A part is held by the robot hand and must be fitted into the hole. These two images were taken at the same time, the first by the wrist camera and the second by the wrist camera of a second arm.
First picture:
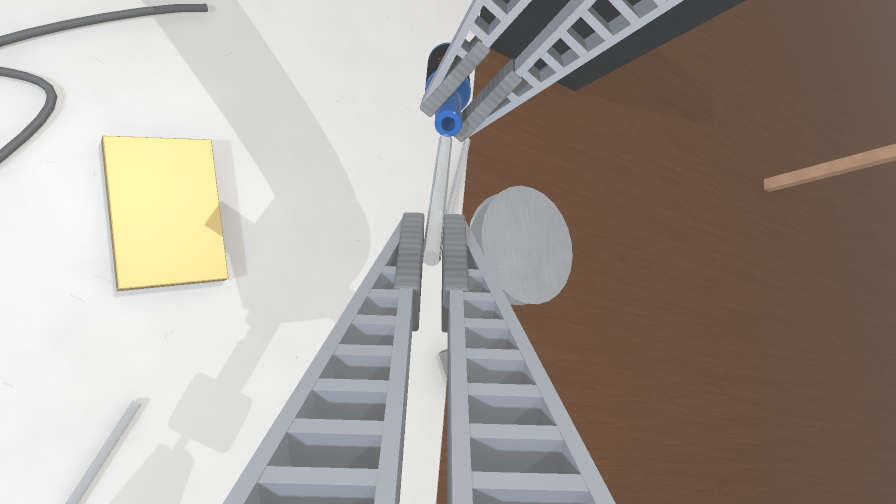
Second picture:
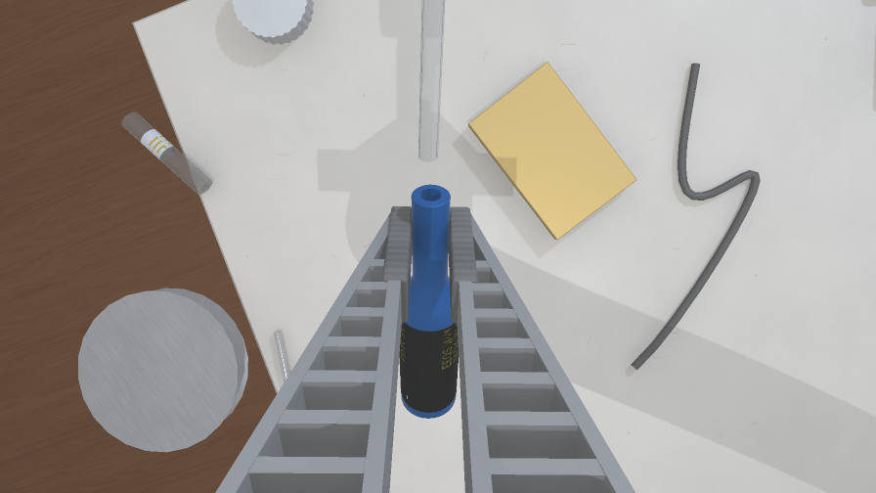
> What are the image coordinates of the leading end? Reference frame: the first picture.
(445, 140)

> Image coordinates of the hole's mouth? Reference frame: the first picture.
(448, 124)

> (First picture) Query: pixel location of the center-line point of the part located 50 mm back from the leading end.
(438, 200)

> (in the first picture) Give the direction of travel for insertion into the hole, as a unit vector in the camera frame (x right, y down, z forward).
[0.00, -0.54, 0.84]

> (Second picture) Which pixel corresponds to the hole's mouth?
(430, 194)

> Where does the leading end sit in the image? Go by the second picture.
(428, 157)

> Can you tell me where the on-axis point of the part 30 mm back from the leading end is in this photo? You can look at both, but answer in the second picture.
(431, 48)

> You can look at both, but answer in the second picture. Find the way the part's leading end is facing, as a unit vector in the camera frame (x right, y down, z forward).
[-0.04, 0.79, 0.61]

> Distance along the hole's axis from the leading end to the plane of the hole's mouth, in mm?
11 mm

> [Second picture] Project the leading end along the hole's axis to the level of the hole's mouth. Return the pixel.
(427, 189)

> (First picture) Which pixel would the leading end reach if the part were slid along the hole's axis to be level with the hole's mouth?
(445, 130)

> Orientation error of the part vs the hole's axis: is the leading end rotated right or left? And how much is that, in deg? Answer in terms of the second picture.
Left, 1 degree

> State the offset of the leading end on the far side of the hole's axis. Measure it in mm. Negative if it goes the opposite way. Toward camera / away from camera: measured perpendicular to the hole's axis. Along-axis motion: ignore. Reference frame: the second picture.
3

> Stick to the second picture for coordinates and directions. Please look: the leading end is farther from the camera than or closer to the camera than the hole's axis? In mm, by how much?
Farther, 3 mm

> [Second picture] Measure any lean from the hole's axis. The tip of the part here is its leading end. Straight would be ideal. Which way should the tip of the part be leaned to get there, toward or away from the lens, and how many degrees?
Away from the lens, 3°

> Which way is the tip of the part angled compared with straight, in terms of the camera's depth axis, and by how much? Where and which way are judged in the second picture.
Toward the camera, 3°
